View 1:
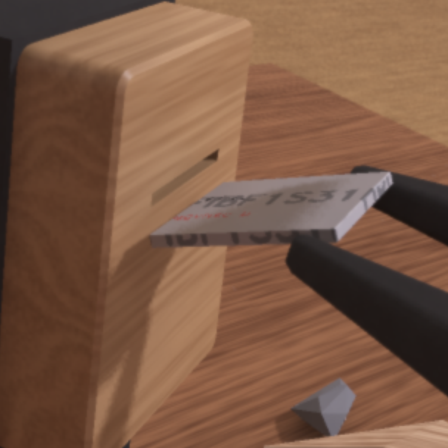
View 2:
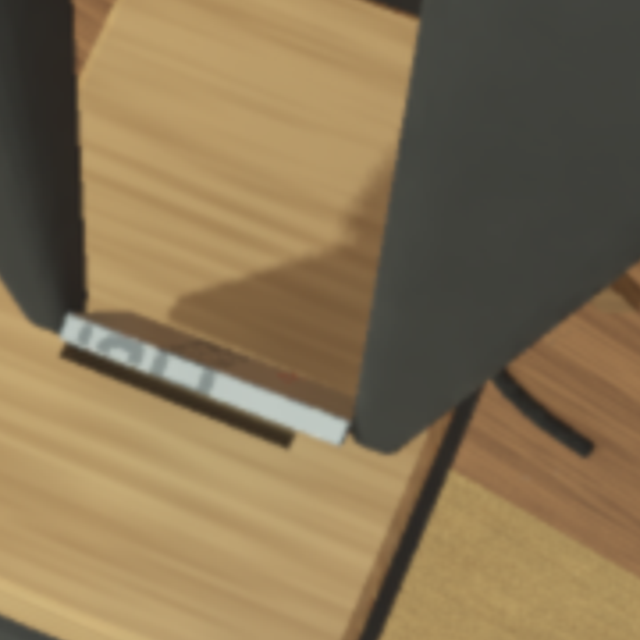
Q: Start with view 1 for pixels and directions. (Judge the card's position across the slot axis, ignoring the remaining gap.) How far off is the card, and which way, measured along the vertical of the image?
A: 5.8 mm toward the bottom
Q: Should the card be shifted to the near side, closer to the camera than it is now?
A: No
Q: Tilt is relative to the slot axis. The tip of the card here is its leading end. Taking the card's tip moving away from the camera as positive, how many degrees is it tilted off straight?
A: 12°
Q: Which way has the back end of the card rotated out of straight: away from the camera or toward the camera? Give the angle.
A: Toward the camera, 12°
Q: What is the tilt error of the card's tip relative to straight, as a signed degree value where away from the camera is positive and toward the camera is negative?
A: +12°
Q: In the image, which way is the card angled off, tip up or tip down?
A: Tip down
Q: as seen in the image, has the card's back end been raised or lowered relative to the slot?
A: it's been raised.
